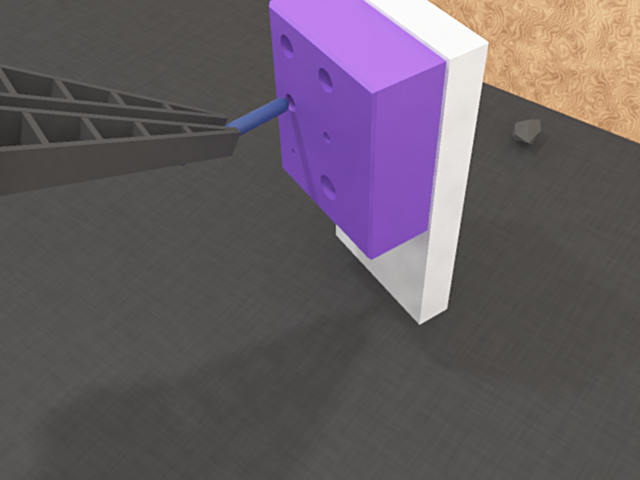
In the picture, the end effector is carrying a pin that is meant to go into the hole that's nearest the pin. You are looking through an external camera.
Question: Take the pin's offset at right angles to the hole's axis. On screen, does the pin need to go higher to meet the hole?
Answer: No
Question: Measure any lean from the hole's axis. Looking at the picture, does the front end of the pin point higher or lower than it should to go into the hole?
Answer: higher
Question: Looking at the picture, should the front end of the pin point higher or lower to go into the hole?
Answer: lower
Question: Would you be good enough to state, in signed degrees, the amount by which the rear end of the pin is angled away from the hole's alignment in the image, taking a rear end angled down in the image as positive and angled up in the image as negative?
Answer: +4.1°
